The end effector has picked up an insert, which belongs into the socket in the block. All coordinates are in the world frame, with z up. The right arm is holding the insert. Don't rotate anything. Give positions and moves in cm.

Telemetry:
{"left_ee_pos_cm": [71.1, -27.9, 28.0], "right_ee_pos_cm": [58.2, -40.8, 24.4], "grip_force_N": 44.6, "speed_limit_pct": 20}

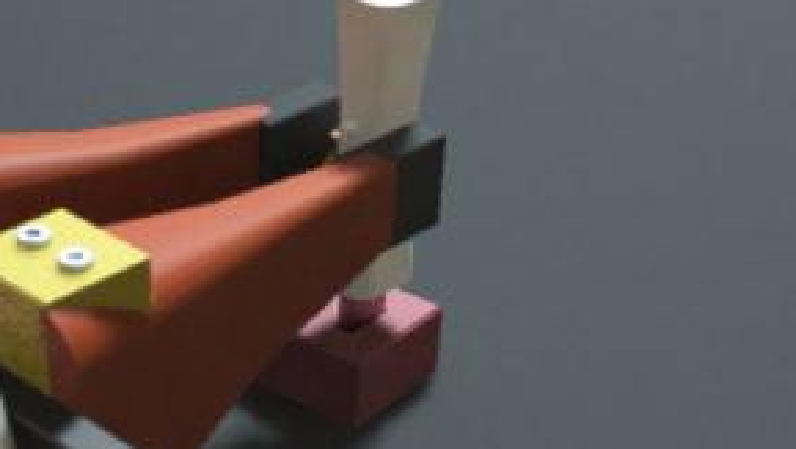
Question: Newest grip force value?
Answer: 44.6 N

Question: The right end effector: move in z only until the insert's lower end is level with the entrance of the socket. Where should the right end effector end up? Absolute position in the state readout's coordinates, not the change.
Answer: [58.2, -40.8, 24.4]

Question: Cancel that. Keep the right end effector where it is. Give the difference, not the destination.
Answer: [0.0, 0.0, 0.0]
